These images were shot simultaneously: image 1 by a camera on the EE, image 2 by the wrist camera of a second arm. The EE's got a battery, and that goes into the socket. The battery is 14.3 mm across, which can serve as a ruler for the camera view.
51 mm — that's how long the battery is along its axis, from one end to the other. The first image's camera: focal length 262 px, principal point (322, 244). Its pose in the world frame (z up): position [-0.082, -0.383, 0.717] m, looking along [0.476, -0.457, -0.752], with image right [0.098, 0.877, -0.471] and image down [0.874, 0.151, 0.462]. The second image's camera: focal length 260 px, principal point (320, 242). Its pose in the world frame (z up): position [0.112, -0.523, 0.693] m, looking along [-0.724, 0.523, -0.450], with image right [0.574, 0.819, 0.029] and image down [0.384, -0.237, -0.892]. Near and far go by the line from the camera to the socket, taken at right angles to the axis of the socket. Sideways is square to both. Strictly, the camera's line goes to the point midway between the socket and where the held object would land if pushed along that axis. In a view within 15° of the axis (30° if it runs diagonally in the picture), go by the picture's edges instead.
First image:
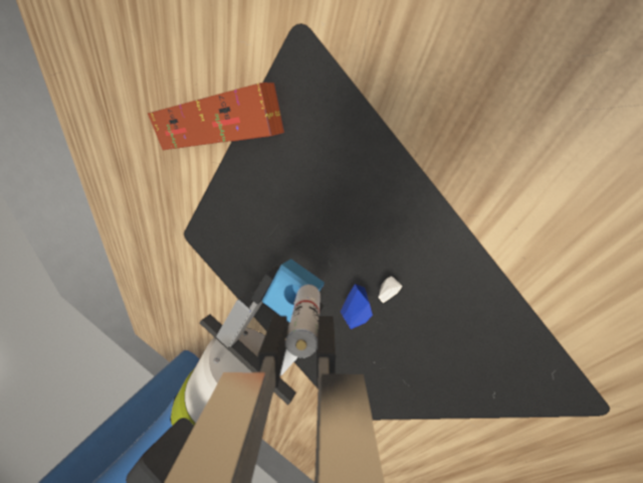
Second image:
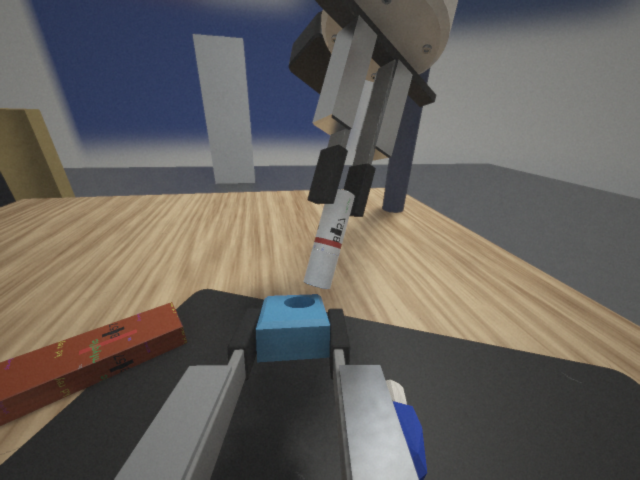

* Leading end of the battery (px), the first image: (308, 295)
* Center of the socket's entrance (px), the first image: (293, 295)
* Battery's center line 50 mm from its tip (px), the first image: (301, 343)
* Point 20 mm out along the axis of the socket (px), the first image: (278, 308)
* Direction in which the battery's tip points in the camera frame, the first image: [0.01, -0.23, 0.97]
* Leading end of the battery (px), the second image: (316, 285)
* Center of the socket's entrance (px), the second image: (299, 302)
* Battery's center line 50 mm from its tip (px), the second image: (341, 192)
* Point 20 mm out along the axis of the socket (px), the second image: (299, 260)
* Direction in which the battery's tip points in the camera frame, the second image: [-0.26, 0.96, -0.05]
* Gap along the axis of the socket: 0.005 m
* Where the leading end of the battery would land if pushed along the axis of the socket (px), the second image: (316, 294)
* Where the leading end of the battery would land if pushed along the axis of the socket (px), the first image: (311, 292)

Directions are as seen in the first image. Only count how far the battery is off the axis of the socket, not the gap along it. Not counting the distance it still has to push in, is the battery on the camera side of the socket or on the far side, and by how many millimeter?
On the camera side, 11 mm.

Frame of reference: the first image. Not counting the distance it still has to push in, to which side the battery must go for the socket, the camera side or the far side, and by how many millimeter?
To the far side, 11 mm.

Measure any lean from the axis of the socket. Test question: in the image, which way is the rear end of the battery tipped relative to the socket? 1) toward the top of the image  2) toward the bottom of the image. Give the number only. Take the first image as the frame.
2

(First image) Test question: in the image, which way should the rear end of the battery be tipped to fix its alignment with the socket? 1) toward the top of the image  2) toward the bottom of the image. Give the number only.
1

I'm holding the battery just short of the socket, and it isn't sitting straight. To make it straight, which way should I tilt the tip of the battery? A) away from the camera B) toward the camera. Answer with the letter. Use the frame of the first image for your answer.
B

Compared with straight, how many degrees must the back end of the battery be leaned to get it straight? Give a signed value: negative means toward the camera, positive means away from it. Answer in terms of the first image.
+13°

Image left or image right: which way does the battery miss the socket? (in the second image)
Image right

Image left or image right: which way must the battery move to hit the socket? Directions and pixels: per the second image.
Image left
